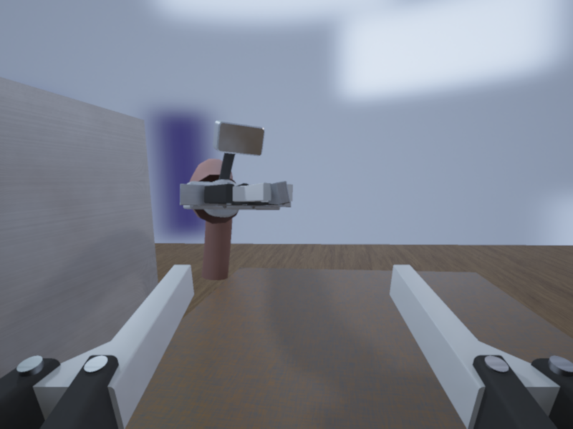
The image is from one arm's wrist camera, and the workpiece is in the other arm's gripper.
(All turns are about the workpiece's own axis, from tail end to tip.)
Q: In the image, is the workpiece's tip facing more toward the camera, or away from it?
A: Toward
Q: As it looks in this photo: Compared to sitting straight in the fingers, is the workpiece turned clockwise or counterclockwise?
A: Counterclockwise
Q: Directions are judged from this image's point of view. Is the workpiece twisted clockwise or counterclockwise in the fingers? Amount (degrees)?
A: Counterclockwise, 12.6°
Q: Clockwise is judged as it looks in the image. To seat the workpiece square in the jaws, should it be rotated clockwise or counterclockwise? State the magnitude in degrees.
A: Clockwise, 12.6°
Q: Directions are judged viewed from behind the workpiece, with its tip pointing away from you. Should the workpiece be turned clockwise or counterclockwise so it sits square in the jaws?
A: Counterclockwise
